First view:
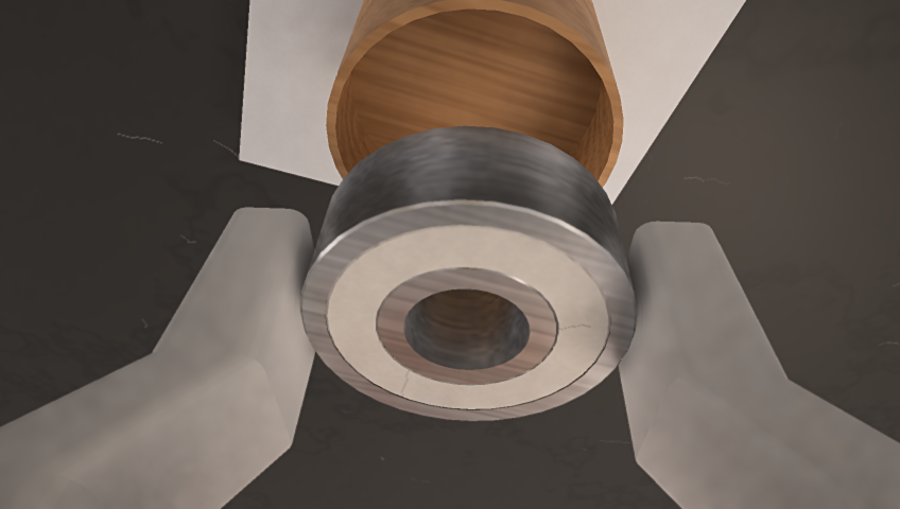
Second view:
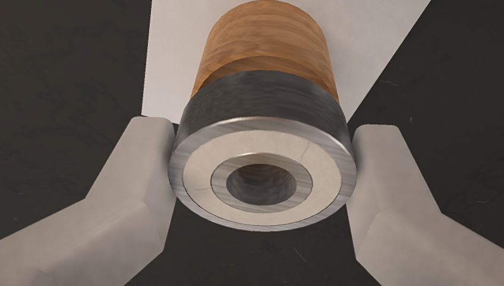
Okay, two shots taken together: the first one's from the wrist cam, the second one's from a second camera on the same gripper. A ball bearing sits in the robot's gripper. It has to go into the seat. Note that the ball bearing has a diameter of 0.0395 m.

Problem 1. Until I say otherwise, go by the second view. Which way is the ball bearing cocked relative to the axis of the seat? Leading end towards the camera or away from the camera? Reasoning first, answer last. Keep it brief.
If it were straight, the ball bearing would be seen about 45° from end-on
It's seen about 46° from end-on
Its back end leans 46 - 45 = 1° away from the camera, so its leading end points towards the camera
So: Towards
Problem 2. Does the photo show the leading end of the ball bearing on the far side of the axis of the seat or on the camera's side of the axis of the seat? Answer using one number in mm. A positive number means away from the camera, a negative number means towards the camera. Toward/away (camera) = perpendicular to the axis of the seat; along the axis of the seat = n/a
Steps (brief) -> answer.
The second view: leading end at (262,138), seat at (263,117)
The first view: leading end at (469,252), seat at (473,144)
Let g be the gap along the axis, d the offset away from the second view's camera, and s the offset to the right in the second view
s ≈ -0.1 mm
In the second view it looks 5.0 mm out along the axis: 0.66 g + 0.75 d = 5.0
In the first view it looks 14.4 mm out along the axis: 0.57 g - 0.82 d = 14.4
Solving: g = 15.4 mm, d = -6.9 mm
So: -6.9
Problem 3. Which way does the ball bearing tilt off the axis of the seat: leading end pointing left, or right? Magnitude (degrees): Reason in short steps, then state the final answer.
Leading end at (262,138)
10 mm back along its center line: (261,171)
If it were straight, that would be at (261,170)
The difference has a component of 0.2 px right
At about 4.57 px/mm, that's 0.2 / 4.57 = 0.0 mm
Its back end leans asin(0.0 / 10) = 0° that way
So: 0°
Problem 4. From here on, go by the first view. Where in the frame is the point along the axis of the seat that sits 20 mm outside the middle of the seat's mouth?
(469,239)
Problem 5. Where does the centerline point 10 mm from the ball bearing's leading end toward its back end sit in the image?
(467,308)
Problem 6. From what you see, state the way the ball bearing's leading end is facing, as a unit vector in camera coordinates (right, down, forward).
[0.05, -0.68, 0.73]
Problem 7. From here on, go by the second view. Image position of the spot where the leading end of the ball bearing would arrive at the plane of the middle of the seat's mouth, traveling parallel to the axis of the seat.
(264,98)
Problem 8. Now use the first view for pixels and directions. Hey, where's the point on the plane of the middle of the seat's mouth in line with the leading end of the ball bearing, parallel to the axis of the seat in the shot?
(472,181)
